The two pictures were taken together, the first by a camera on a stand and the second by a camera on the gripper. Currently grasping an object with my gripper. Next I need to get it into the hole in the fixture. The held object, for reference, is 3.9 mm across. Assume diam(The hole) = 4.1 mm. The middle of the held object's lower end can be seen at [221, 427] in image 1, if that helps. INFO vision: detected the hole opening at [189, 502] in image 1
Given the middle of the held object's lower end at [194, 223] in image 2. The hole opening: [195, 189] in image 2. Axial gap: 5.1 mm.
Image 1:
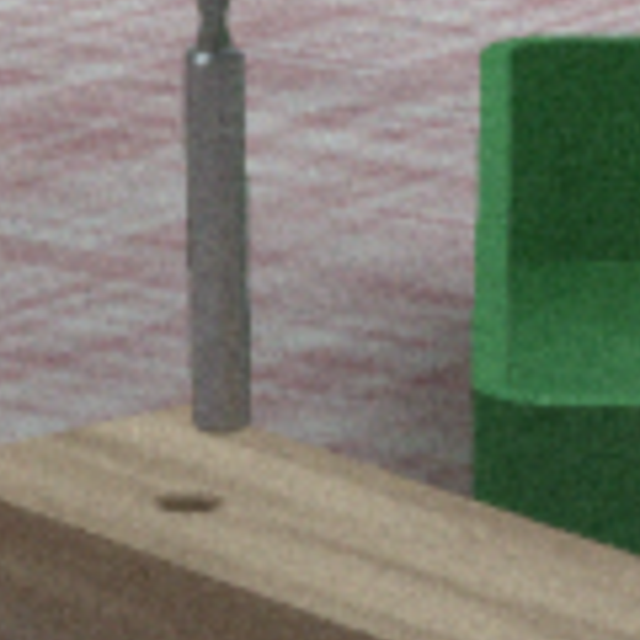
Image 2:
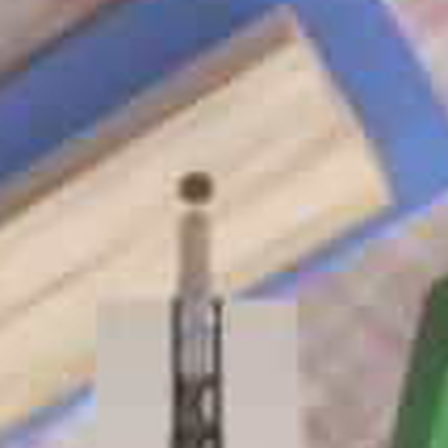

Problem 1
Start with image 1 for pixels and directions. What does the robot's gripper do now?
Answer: Move the object 2 mm left. Then slide it straight in.
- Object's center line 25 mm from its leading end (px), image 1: [213, 53]
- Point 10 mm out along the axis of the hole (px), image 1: [186, 355]
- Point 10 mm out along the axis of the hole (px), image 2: [197, 223]
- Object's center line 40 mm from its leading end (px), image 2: [194, 392]
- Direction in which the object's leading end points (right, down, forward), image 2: [0.00, -0.52, 0.85]
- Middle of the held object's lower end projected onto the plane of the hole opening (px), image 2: [193, 206]
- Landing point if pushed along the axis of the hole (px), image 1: [223, 502]
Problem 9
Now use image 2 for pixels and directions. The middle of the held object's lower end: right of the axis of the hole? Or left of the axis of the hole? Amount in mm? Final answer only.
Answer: 0 mm
